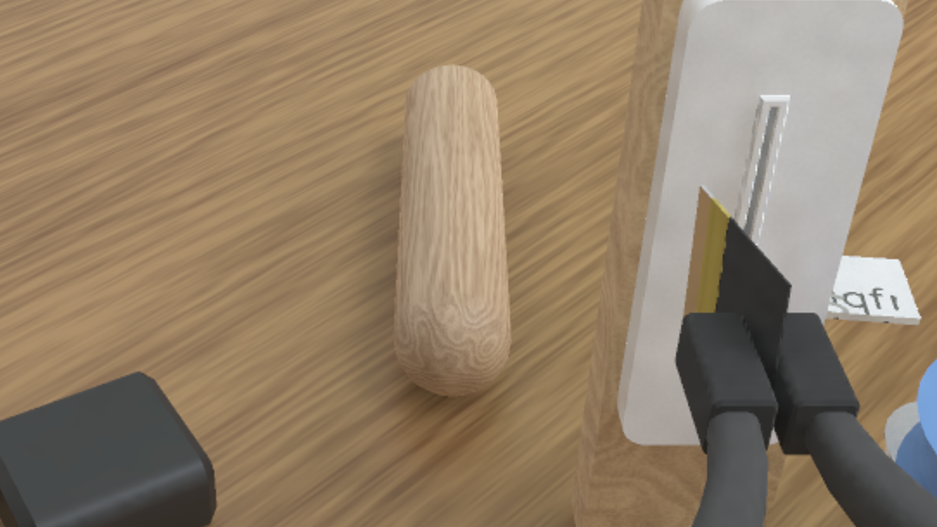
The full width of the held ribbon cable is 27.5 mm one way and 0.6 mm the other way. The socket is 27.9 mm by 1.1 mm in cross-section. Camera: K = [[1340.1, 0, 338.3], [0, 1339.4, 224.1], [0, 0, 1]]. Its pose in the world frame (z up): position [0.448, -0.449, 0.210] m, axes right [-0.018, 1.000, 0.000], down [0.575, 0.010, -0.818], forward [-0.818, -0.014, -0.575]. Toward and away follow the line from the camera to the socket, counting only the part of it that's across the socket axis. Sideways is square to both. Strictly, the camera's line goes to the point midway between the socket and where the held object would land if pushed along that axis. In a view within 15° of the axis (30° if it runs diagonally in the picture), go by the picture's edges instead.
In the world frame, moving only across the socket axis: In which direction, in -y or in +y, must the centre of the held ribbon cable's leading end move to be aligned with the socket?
+y

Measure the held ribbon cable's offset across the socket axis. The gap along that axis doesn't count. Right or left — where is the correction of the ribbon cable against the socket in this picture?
Right

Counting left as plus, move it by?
-13.6 mm

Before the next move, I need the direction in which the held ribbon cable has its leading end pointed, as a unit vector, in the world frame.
[-0.98, -0.16, -0.13]

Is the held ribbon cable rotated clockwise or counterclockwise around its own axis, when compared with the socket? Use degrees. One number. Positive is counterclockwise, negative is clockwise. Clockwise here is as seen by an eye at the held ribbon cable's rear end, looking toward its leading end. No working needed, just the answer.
0.0

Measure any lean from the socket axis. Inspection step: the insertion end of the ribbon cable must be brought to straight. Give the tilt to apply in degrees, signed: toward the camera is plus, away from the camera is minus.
3.2°

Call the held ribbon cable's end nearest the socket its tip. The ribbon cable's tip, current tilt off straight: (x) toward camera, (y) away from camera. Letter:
y
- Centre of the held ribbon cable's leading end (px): (690, 270)
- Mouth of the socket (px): (757, 186)
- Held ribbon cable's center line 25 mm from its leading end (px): (763, 364)
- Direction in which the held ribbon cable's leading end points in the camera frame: [-0.14, -0.46, 0.88]

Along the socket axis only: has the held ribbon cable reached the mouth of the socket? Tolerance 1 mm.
No
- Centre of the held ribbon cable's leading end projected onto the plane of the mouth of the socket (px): (665, 197)
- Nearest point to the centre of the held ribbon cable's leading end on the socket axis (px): (791, 258)
